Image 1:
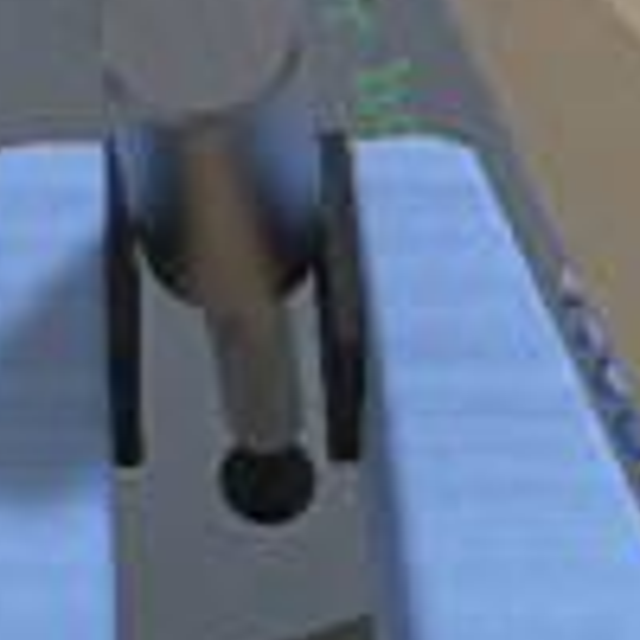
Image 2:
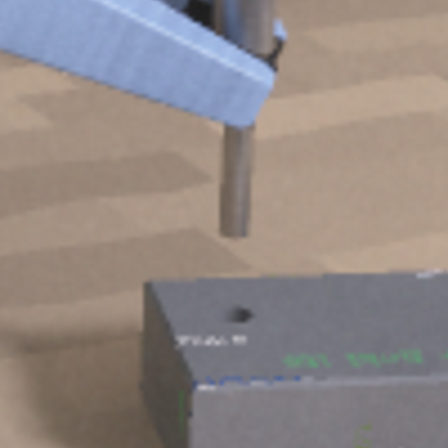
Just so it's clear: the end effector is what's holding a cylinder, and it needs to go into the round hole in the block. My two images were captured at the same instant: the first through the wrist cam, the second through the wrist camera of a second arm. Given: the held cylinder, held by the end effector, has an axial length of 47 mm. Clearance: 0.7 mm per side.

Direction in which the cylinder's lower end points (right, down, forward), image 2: [-0.04, 0.97, 0.22]

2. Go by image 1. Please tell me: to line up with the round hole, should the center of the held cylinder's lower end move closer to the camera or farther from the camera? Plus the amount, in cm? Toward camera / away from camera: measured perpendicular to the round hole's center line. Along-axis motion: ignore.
Farther, 0.05 cm
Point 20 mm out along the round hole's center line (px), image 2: [240, 176]
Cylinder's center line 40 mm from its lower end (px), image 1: [208, 97]

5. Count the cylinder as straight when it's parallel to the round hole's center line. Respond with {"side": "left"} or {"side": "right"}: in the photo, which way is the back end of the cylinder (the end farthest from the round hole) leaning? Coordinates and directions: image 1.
{"side": "left"}
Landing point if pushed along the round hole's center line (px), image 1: [267, 487]
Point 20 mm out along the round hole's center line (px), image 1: [264, 351]
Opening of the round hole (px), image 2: [232, 314]
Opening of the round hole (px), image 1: [267, 479]
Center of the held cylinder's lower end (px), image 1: [265, 415]
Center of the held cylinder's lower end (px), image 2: [233, 233]
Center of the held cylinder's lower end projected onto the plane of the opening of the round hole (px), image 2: [229, 314]
